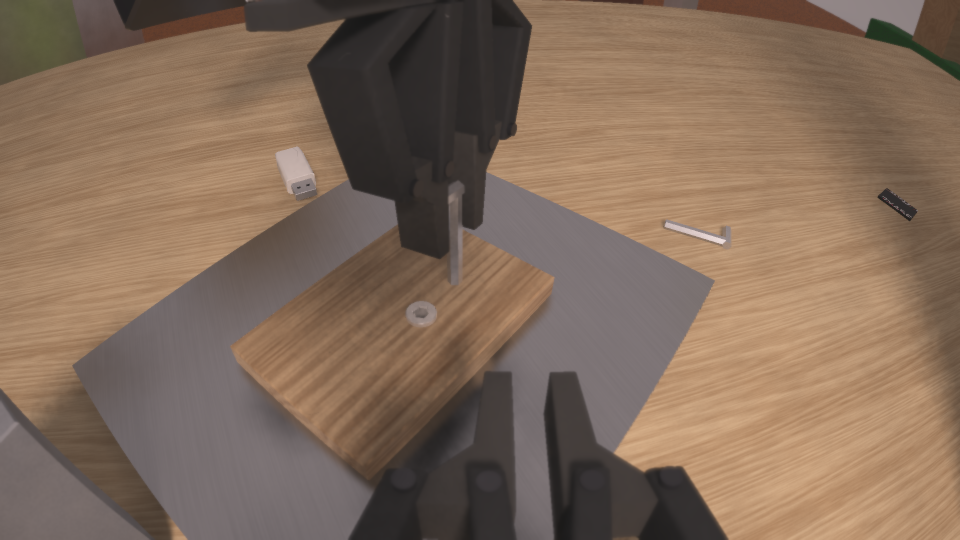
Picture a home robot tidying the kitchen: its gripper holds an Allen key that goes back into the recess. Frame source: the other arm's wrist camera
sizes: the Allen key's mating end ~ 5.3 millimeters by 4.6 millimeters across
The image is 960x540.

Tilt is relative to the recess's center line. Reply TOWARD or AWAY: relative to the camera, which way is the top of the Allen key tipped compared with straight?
AWAY
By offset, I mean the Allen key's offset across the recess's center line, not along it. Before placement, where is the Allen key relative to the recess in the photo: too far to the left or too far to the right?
It's too far to the right.
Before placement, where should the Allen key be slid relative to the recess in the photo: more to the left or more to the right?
It should be slid more to the left.
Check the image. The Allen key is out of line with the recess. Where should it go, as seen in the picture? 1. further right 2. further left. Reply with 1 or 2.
2
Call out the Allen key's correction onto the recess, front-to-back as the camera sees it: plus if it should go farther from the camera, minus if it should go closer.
-2.3 mm
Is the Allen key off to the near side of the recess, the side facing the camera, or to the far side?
far
